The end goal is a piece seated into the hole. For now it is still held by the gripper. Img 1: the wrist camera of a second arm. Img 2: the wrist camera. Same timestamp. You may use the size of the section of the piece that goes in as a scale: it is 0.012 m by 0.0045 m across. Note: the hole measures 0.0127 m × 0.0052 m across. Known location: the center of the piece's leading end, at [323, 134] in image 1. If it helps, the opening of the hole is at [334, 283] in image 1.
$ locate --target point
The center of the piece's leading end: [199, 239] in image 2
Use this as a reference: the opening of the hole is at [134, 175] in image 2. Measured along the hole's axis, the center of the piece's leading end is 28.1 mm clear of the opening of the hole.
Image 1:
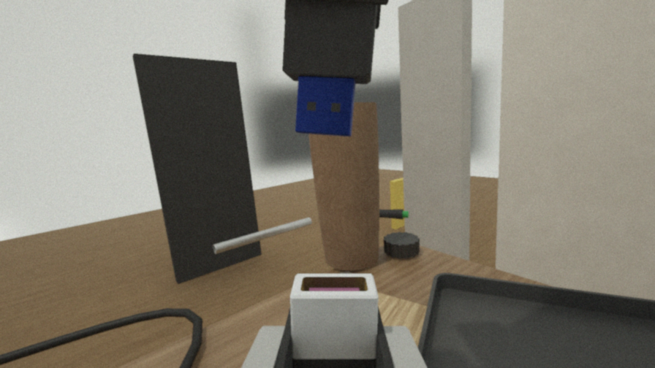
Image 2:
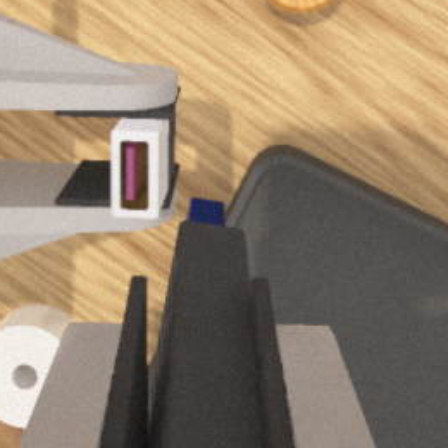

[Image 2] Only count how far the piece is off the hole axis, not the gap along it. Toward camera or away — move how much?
6.7 mm away from the camera.

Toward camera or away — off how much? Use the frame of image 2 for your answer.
6.7 mm toward the camera.

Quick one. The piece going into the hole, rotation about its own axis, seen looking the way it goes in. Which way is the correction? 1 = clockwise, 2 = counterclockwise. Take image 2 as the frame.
2

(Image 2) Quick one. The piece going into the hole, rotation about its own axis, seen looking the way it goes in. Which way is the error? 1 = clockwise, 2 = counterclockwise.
1

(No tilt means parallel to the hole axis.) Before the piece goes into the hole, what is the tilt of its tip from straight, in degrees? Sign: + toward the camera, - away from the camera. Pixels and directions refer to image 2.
+3°

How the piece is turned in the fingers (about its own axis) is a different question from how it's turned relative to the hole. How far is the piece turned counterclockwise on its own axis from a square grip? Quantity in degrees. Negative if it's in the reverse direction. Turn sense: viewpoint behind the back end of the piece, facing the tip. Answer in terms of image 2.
-9
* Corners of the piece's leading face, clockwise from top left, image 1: [294, 132], [349, 135], [351, 136], [300, 133]
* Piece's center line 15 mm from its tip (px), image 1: [328, 64]
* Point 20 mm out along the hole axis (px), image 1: [334, 182]
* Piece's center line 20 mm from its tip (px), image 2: [198, 340]
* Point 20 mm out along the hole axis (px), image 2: [109, 224]
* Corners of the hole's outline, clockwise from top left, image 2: [119, 140], [149, 141], [148, 210], [119, 209]
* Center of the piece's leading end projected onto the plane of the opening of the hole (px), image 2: [214, 166]
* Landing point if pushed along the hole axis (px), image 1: [324, 252]
